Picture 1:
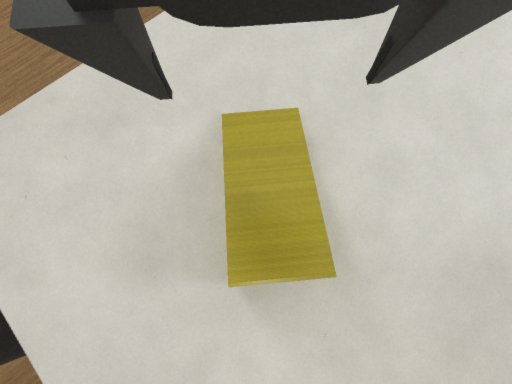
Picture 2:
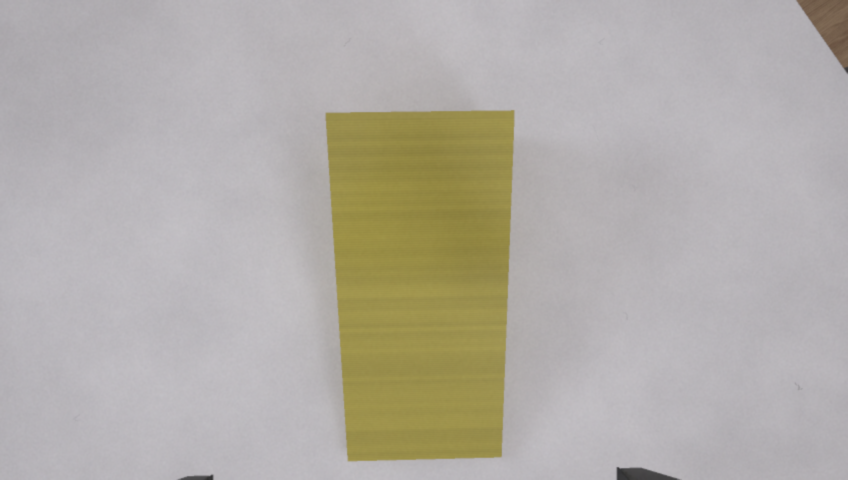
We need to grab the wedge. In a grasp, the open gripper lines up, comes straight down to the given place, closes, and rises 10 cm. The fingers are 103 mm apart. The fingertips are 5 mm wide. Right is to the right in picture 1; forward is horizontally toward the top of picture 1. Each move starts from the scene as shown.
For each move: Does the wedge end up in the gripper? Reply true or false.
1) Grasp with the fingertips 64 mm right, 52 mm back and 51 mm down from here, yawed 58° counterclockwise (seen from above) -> false
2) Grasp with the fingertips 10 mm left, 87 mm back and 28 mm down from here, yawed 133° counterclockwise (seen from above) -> false
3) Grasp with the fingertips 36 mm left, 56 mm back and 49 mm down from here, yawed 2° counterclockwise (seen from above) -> false
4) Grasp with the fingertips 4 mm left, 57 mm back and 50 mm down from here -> true
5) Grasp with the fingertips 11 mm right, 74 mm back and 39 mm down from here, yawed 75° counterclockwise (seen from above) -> false
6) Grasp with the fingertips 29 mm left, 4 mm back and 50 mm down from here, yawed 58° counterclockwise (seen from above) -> false
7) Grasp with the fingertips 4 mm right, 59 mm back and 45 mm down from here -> true
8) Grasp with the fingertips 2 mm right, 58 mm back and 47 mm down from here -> true
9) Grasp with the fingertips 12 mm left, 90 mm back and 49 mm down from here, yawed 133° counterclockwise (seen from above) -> false
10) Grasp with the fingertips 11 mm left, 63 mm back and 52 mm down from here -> true
